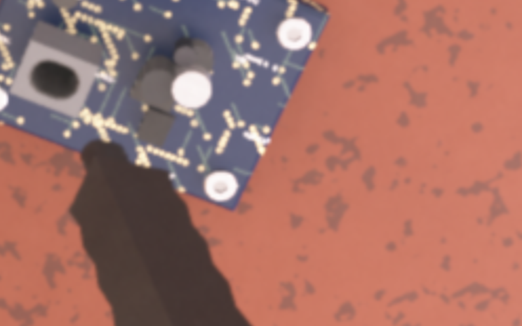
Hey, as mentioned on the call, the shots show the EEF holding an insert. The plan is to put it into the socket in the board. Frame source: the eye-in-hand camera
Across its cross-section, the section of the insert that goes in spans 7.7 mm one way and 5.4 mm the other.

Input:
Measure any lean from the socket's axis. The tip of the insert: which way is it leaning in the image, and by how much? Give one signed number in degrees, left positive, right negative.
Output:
20°
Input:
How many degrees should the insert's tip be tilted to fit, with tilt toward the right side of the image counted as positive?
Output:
20°
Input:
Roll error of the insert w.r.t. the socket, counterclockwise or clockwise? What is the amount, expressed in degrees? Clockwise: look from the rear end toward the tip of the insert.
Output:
1° clockwise
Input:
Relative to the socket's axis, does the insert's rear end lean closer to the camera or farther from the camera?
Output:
Farther
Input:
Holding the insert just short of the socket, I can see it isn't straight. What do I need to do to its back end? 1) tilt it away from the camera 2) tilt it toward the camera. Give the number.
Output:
2
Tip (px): (102, 153)
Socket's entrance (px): (54, 79)
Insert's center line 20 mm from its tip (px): (137, 229)
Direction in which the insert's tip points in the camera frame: [-0.35, -0.41, 0.84]
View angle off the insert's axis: 37°
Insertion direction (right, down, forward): [-0.03, -0.28, 0.96]
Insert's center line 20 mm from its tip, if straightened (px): (92, 215)
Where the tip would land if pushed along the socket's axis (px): (114, 79)
